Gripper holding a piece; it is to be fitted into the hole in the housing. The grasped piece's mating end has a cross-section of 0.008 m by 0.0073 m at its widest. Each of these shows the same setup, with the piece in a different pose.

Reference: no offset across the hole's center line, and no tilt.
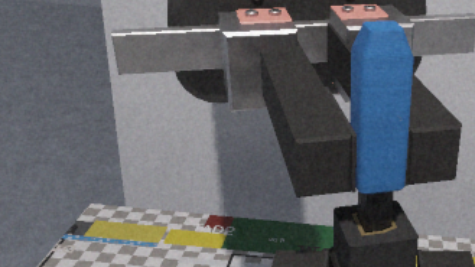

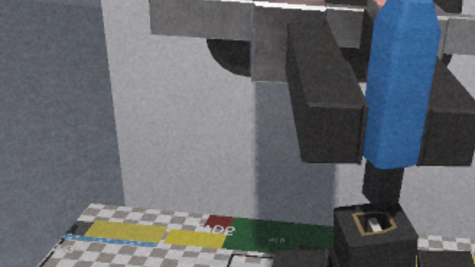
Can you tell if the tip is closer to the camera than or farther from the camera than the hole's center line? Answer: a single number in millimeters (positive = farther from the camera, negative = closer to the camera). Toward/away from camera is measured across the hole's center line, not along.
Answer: 1.9
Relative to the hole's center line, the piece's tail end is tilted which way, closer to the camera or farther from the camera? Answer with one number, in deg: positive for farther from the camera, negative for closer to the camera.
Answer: 1
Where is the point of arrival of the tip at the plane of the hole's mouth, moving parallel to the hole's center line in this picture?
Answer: [380, 218]
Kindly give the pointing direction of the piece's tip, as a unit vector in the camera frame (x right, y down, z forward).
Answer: [-0.11, 0.87, 0.49]
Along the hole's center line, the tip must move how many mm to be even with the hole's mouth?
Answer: 5.8 mm

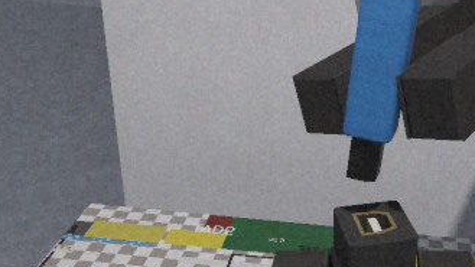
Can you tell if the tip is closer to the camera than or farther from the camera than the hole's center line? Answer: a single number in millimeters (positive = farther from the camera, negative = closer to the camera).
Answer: 3.1
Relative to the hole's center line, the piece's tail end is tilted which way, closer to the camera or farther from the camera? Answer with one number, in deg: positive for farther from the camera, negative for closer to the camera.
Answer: 2
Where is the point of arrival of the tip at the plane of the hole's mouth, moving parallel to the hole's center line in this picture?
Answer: [362, 215]
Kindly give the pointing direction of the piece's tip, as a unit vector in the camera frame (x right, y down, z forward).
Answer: [-0.14, 0.87, 0.48]
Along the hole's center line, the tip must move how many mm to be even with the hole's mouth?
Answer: 12.3 mm

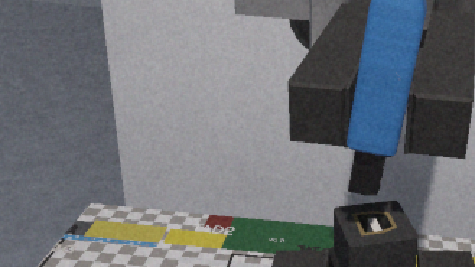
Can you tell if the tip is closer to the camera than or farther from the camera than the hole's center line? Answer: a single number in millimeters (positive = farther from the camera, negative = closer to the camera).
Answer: -0.9
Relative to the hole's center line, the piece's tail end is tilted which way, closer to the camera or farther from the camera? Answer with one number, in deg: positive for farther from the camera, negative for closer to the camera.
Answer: 3
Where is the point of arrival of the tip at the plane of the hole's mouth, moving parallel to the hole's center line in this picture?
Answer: [363, 223]
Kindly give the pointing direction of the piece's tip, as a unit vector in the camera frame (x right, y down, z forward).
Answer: [-0.16, 0.87, 0.46]
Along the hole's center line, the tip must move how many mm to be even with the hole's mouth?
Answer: 10.6 mm

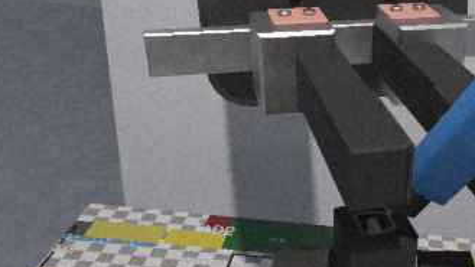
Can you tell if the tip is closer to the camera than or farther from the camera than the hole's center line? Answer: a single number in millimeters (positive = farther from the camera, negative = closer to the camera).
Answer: -2.7
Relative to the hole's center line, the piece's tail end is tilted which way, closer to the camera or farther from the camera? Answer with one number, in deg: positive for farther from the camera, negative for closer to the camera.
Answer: -24
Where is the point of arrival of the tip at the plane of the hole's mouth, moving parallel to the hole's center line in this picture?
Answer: [401, 229]
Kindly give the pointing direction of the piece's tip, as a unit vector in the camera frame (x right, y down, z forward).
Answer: [-0.41, 0.50, 0.76]
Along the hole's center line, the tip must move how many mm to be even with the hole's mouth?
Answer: 7.8 mm

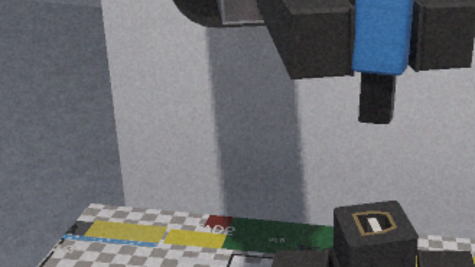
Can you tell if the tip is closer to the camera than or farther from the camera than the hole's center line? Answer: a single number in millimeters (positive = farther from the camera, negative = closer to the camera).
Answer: 2.0
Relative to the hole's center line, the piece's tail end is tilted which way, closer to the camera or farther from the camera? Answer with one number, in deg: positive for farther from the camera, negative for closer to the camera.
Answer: 9
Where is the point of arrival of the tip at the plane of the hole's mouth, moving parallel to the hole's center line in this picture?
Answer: [372, 217]
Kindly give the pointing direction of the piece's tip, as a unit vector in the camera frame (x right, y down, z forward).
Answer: [-0.06, 0.93, 0.36]
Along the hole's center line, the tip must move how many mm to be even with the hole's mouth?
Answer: 27.9 mm
